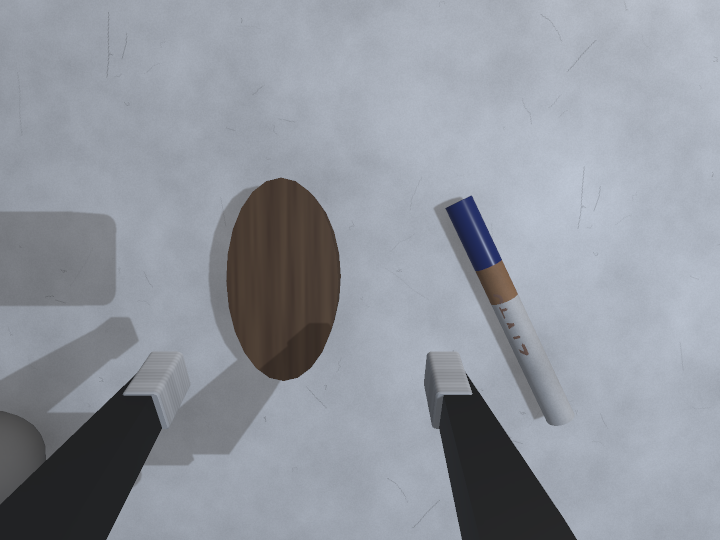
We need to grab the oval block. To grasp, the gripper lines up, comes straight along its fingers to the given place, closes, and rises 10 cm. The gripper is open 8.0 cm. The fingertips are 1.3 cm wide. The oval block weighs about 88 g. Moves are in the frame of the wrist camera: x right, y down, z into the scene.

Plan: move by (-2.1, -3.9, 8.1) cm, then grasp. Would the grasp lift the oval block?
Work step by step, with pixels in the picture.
Open fingertips: (213, 259) and (362, 259)
Their height above the table: 2.3 cm
Way in: clear.
The fingers overlap it by 1.2 cm from their tips.
Width at the pads: 5.7 cm
Once gripped, the pads press on it about 5° from head-on.
Weight: about 88 g
Center of mass: (287, 278)
The pads can hold that.
Answer: Yes.

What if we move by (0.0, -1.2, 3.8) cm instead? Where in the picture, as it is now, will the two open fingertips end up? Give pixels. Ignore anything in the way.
(225, 318) and (410, 318)

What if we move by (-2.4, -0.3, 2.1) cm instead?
(150, 349) and (355, 349)
